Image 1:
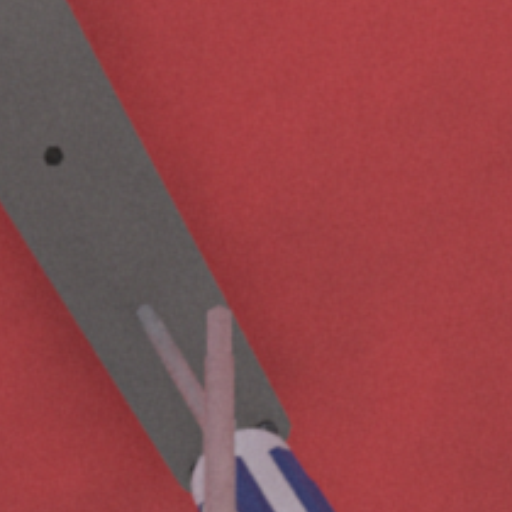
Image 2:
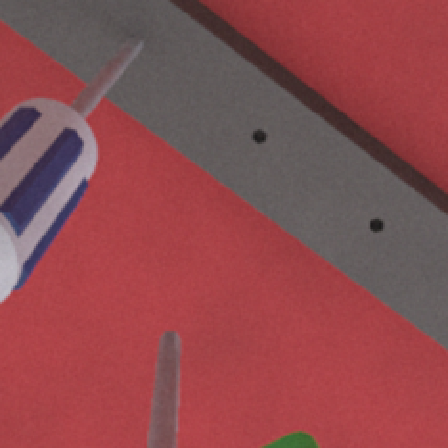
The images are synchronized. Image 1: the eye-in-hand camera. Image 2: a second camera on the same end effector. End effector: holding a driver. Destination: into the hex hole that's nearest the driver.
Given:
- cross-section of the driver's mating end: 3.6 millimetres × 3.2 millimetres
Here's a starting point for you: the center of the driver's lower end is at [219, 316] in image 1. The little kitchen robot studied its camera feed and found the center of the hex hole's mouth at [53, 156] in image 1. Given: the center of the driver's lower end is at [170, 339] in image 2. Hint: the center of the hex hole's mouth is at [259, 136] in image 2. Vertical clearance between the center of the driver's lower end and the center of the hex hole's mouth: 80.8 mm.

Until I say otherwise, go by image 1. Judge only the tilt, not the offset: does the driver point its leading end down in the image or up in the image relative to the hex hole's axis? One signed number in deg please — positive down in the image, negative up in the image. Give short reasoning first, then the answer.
Leading end at [219, 316]
30 mm back along its center line: [219, 459]
If it were straight, that would be at [292, 422]
The difference has a component of 34.1 px down in the image
At about 7.78 px/mm, that's 34.1 / 7.78 = 4.4 mm
Its rear end leans asin(4.4 / 30) = 8° that way, so its leading end points up in the image
Answer: -8
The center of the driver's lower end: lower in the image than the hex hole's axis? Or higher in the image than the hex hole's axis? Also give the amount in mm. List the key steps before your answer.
Leading end at [219, 316], hex hole at [53, 156]
Gap along the axis ≈ 80.8 mm
Pushed straight in, it lands at [91, 134]
Its miss has a component of 18.9 px up in the image
Scale that way ≈ 5.86 px/mm
Offset = 18.9 / 5.86 = 3.2 mm
Answer: higher, 3.2 mm
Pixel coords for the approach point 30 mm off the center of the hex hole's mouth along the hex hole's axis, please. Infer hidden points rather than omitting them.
[88, 214]
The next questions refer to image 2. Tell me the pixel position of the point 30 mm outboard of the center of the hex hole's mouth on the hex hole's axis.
[241, 187]
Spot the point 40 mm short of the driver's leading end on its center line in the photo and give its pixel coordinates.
[163, 426]
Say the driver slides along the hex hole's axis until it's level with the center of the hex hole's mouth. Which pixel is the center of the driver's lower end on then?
[238, 160]
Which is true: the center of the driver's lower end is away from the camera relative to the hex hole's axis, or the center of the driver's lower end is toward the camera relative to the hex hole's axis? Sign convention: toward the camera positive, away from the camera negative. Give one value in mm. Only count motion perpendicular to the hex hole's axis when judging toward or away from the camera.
-7.4
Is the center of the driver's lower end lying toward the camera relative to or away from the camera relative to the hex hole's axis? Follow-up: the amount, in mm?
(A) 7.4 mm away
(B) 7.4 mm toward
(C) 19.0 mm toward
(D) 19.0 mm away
A
